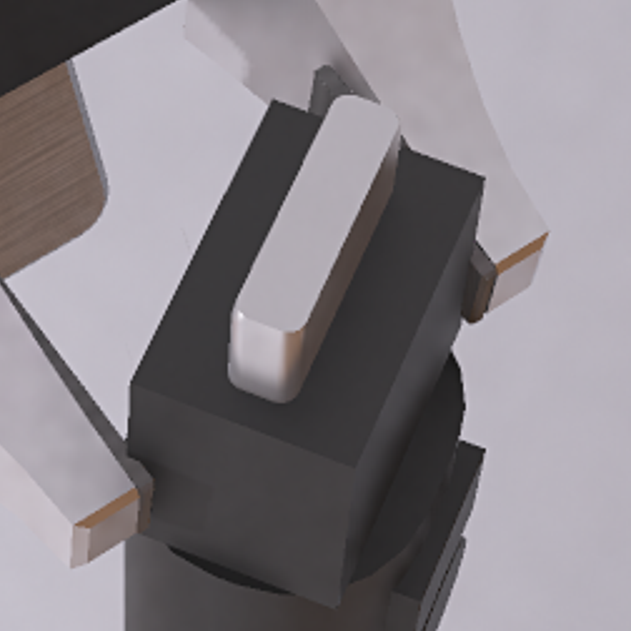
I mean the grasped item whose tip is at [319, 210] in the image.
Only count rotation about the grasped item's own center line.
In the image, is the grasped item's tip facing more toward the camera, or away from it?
Toward
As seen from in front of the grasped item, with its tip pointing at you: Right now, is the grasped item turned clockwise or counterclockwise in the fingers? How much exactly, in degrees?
Counterclockwise, 31.7°
